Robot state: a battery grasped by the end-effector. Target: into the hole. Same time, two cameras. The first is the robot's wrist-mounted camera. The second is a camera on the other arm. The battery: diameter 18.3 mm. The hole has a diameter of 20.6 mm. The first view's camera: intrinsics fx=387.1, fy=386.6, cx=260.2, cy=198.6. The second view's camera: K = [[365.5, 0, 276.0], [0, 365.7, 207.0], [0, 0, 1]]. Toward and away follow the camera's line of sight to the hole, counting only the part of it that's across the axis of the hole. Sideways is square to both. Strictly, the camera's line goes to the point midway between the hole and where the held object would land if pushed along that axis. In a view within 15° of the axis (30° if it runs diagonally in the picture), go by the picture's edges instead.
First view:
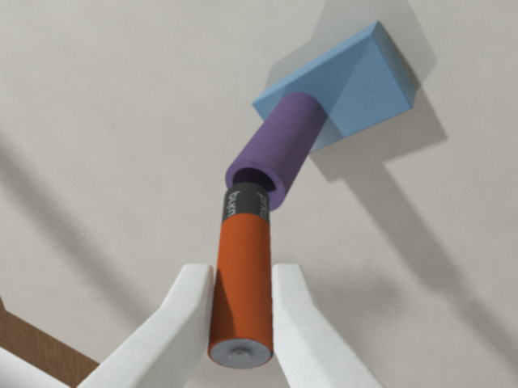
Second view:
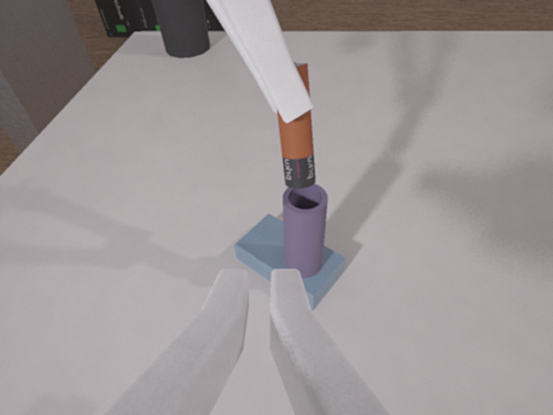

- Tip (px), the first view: [246, 199]
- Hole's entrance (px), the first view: [254, 187]
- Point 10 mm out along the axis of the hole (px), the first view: [245, 201]
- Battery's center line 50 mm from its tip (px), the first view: [242, 307]
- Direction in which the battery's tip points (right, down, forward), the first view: [0.00, -0.66, 0.76]
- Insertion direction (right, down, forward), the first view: [0.36, -0.60, 0.71]
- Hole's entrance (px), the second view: [305, 197]
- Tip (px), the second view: [300, 182]
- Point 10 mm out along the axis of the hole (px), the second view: [305, 185]
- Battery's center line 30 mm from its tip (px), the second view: [295, 132]
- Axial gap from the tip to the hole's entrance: 11.3 mm
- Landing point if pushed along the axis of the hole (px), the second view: [300, 196]
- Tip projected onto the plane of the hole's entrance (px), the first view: [257, 183]
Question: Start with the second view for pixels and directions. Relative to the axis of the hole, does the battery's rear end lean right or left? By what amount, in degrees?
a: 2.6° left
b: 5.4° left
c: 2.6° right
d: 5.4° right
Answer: b
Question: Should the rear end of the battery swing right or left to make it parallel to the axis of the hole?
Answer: Right
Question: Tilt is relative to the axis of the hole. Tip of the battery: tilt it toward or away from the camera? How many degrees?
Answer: Away, 20.6°
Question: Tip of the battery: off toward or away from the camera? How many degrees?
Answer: Toward, 20.6°
